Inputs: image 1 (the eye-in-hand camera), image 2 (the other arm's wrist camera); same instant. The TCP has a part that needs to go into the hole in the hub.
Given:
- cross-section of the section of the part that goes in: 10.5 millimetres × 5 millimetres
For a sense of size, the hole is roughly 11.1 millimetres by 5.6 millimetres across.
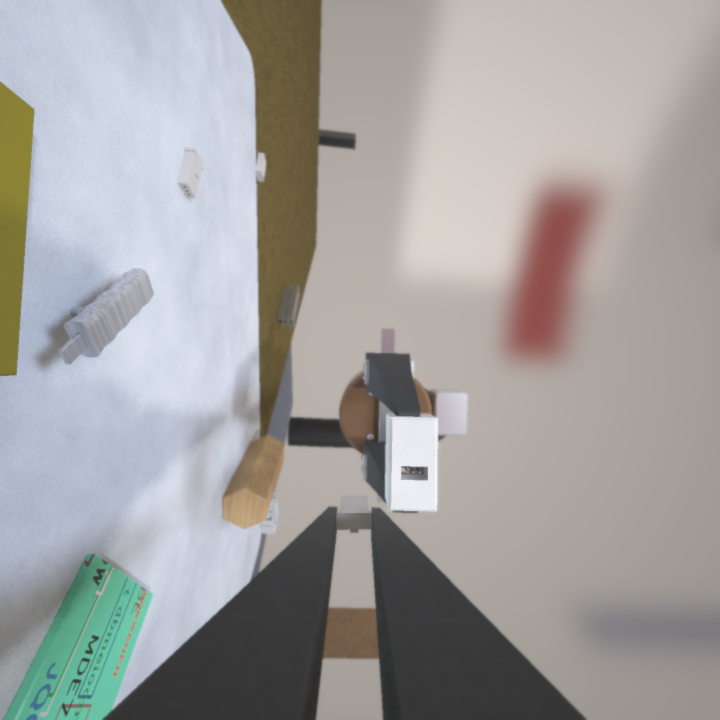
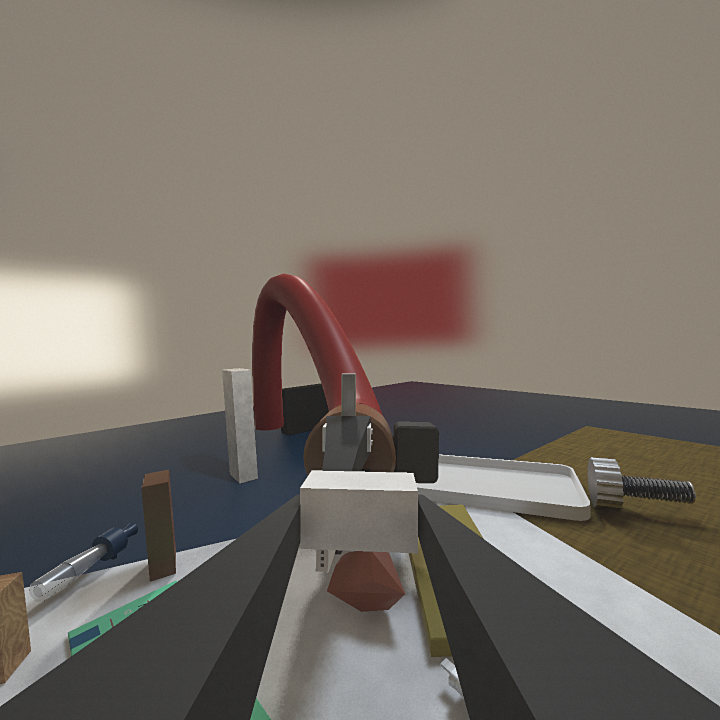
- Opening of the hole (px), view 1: (414, 473)
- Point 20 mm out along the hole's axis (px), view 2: (357, 477)
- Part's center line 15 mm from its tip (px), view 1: (354, 514)
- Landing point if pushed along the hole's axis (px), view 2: (322, 559)
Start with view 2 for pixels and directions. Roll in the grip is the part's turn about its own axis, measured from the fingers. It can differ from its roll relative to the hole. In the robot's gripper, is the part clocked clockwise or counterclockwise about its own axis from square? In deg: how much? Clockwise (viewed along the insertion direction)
1.5° counterclockwise
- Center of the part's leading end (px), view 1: (354, 501)
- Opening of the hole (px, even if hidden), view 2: (352, 495)
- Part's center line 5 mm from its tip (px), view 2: (325, 551)
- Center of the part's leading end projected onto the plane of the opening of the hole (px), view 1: (354, 501)
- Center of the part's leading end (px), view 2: (322, 558)
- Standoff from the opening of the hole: 0 mm
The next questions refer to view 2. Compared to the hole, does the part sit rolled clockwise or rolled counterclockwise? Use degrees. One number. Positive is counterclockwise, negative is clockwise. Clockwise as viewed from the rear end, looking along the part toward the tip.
+1.4
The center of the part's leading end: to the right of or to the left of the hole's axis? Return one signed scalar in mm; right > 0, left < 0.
-5
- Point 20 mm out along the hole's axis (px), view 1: (423, 488)
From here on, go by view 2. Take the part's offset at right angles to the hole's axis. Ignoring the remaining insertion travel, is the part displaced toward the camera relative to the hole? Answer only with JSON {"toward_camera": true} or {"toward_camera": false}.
{"toward_camera": false}
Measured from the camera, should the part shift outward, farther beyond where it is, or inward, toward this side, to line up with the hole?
Inward
